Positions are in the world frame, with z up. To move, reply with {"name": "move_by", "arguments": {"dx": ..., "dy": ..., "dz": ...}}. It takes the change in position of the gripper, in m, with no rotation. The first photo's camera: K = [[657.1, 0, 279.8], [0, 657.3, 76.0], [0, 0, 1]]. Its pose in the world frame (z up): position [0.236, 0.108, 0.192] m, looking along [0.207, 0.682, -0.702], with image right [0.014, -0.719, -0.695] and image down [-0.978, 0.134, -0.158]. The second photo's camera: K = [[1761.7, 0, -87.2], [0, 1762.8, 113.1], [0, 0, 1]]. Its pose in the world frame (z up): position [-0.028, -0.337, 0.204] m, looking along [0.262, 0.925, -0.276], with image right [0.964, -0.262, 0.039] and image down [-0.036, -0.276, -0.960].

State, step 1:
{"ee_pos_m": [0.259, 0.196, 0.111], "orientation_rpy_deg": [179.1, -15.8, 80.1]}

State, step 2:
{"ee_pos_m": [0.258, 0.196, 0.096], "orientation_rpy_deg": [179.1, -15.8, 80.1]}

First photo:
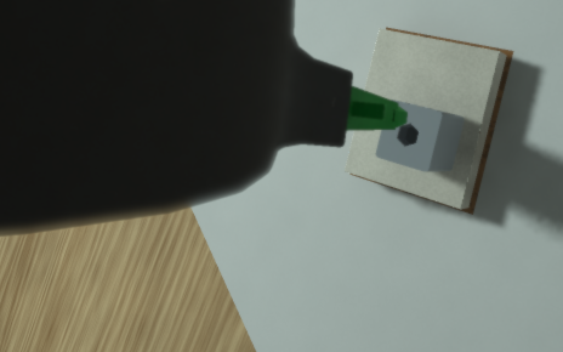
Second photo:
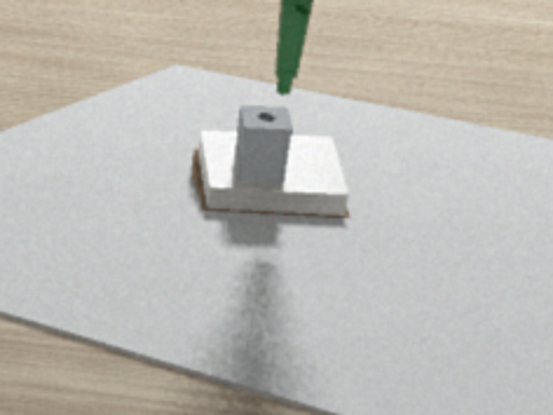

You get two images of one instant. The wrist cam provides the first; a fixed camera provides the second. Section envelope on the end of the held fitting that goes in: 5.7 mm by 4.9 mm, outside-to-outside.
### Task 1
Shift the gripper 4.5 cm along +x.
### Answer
{"name": "move_by", "arguments": {"dx": 0.045, "dy": 0.000, "dz": 0.000}}
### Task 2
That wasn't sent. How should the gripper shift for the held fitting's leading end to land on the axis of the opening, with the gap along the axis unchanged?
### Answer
{"name": "move_by", "arguments": {"dx": -0.004, "dy": 0.002, "dz": 0.000}}
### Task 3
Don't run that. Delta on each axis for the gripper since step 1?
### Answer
[-0.001, 0.000, -0.015]
